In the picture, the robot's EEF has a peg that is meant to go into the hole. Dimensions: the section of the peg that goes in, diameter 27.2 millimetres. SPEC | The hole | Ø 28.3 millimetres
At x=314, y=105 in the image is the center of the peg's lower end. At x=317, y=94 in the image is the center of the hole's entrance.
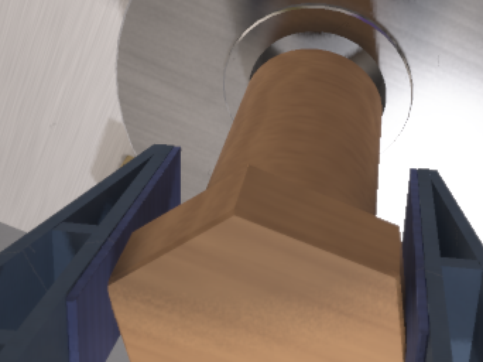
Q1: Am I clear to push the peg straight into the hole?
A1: Yes. It's lined up and straight, so slide it straight in.
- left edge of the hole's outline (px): x=249, y=79
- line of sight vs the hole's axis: 30.6°
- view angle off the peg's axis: 31.4°
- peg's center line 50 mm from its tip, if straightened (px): x=271, y=293
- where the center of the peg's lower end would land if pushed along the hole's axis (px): x=316, y=94
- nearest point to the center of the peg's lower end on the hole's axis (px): x=314, y=105
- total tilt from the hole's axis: 0.2°
